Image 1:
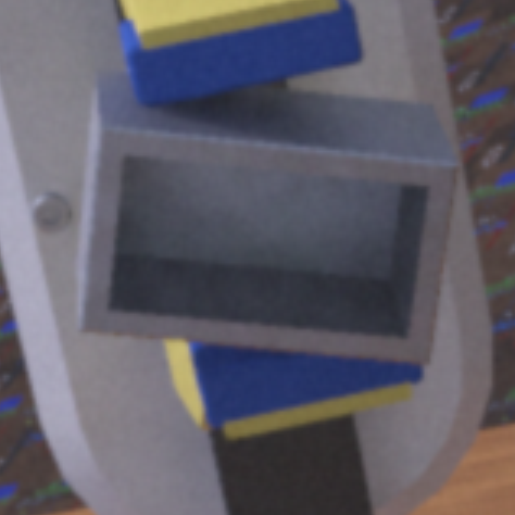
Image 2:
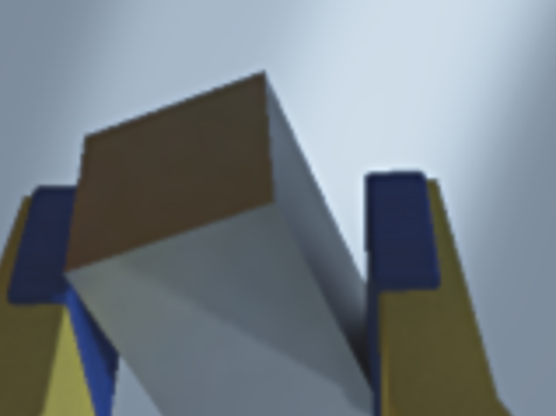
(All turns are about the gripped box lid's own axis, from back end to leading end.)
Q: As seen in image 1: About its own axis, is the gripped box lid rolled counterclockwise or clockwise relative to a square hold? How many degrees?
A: Clockwise, 18 degrees
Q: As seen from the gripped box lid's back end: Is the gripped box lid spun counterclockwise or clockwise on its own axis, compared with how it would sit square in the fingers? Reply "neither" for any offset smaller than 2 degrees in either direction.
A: Counterclockwise
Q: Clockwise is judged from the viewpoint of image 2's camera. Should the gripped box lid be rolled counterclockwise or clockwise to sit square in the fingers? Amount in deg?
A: Clockwise, 18 degrees
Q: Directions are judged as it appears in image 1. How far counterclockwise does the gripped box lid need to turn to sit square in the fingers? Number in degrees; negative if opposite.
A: 18
